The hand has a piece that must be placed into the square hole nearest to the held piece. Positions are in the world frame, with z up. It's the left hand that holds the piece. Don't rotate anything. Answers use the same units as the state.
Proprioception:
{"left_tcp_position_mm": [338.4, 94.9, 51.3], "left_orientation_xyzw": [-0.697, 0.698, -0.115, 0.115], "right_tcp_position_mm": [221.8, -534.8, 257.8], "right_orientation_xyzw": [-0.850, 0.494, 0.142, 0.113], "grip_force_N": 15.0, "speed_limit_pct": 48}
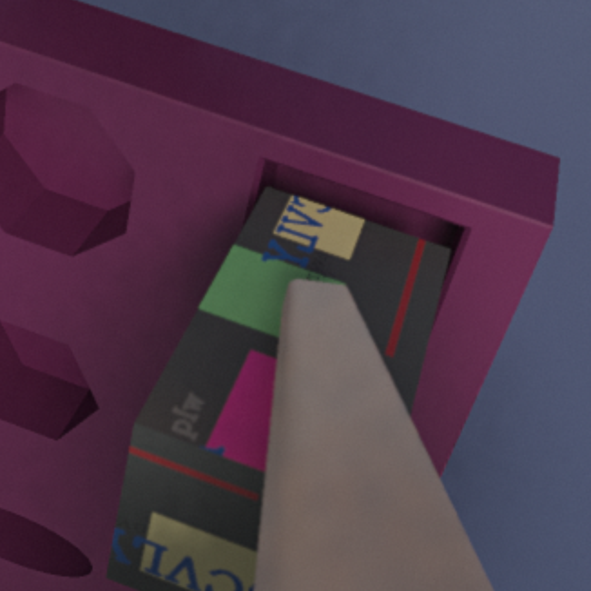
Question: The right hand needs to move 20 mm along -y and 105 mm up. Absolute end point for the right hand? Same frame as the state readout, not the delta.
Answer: [221.8, -554.8, 362.8]
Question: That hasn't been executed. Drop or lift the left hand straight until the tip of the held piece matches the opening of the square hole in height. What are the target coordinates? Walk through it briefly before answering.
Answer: Now at [338.4, 94.9, 51.3]
Move by [0.0, 0.0, -2.2]
x: 338.4 + 0.0 = 338.4
y: 94.9 + 0.0 = 94.9
z: 51.3 - 2.2 = 49.1
=> [338.4, 94.9, 49.1]
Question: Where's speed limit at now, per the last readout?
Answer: 48%
